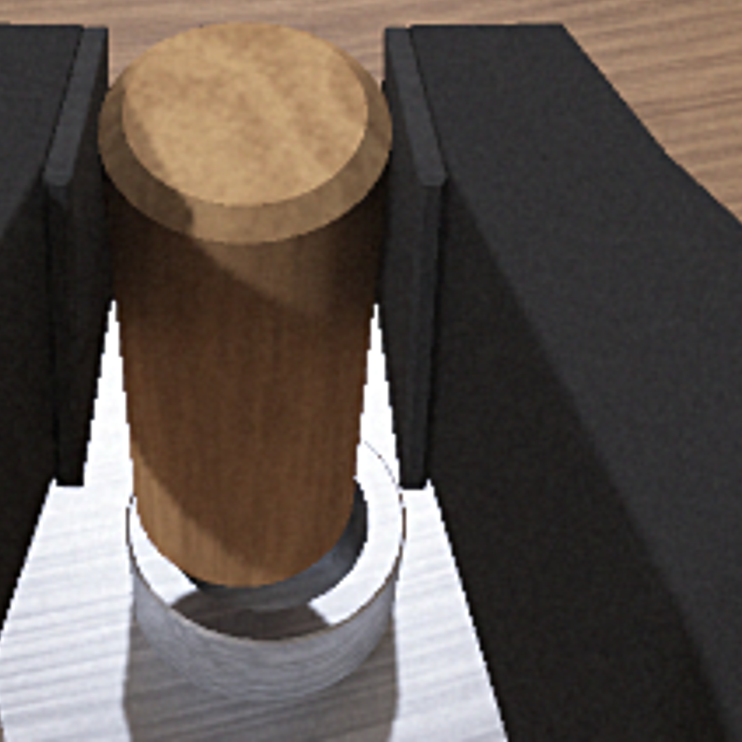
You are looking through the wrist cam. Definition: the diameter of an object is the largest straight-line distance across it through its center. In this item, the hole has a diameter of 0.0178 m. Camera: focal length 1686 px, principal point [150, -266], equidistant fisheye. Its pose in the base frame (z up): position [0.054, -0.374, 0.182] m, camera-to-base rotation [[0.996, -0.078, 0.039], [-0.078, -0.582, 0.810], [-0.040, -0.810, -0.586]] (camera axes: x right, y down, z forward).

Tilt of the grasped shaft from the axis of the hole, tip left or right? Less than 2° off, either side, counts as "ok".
ok
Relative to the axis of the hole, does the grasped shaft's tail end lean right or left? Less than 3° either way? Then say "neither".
neither
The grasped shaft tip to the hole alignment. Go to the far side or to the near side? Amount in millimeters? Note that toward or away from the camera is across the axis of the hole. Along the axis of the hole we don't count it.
3.7 mm to the far side
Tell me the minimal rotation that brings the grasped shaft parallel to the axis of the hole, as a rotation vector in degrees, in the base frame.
[0, 0, 0]
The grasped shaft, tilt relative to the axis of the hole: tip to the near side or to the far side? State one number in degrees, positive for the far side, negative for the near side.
0
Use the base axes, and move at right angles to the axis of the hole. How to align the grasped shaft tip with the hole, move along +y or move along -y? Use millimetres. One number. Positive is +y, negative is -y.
3.5
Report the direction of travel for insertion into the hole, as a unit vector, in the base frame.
[0.00, 0.00, -1.00]
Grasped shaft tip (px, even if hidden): [243, 499]
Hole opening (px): [266, 519]
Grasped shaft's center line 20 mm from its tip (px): [244, 368]
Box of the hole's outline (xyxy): [163, 433, 368, 609]
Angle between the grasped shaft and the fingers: 64°
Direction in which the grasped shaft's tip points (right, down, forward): [0.04, 0.81, 0.59]
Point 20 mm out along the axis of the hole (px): [269, 402]
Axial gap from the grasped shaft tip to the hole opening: 10.8 mm
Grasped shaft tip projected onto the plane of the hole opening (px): [243, 557]
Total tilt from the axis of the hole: 0°
